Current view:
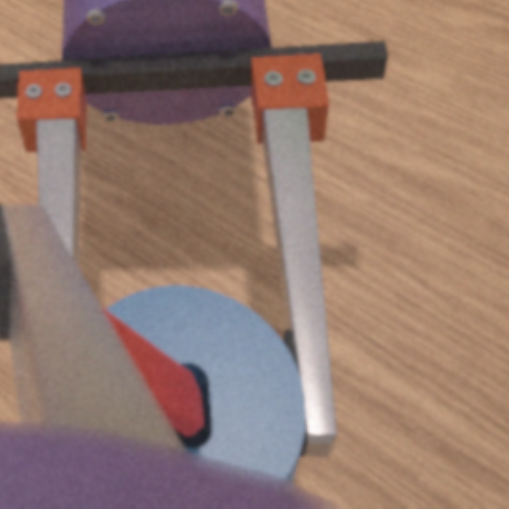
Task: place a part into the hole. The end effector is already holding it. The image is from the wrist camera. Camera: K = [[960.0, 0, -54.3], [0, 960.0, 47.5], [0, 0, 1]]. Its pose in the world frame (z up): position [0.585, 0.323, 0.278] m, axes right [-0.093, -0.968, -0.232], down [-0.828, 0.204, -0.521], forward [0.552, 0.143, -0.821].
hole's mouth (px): (189, 404)
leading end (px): (196, 409)
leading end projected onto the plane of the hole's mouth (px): (197, 416)
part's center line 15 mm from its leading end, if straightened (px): (194, 382)
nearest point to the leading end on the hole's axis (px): (188, 396)
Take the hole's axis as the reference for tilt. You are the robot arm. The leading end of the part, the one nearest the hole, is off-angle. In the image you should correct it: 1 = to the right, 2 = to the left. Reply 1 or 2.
2
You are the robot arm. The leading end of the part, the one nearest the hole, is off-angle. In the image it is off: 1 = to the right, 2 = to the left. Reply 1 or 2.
1
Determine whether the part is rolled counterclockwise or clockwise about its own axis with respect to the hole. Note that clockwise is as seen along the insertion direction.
counterclockwise
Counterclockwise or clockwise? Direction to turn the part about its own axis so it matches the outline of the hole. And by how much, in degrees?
clockwise, 4°
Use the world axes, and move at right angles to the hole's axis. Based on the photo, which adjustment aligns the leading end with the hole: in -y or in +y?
+y
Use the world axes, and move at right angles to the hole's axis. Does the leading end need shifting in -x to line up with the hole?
no
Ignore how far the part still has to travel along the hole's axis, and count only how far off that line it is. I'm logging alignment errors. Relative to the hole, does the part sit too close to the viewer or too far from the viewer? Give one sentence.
It sits too close to the viewer.
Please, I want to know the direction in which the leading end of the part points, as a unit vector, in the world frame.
[-0.18, -0.40, -0.90]
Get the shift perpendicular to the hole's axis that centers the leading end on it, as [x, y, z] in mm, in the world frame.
[2.4, 0.8, -0.2]
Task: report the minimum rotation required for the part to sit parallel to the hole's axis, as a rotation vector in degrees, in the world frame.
[24, -6, -2]
